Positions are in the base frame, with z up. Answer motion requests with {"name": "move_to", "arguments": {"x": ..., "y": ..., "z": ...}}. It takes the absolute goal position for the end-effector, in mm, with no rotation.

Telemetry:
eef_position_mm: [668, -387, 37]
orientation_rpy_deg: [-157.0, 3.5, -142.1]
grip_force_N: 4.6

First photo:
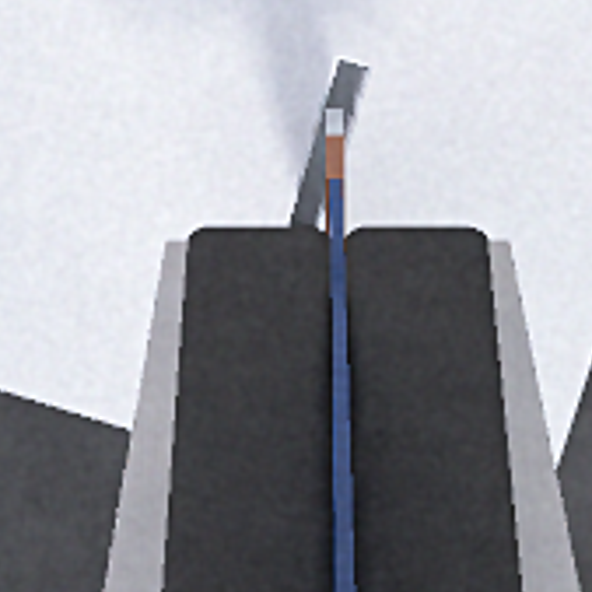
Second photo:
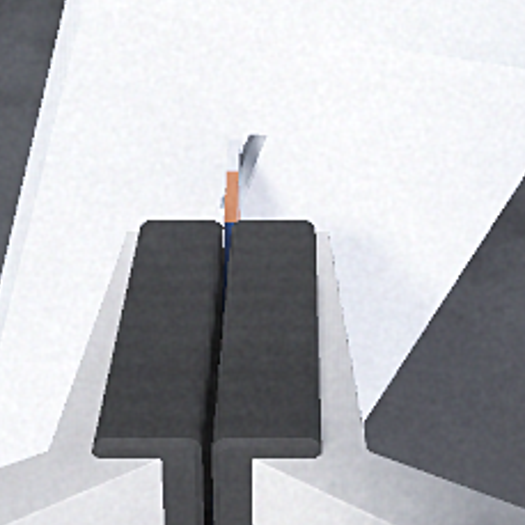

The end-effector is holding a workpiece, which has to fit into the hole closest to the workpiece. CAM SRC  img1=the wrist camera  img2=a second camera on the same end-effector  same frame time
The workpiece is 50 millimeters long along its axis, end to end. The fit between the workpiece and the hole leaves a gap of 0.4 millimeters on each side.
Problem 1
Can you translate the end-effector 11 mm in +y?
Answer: {"name": "move_to", "arguments": {"x": 668, "y": -376, "z": 37}}
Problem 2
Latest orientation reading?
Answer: [-157.0, 3.5, -142.1]
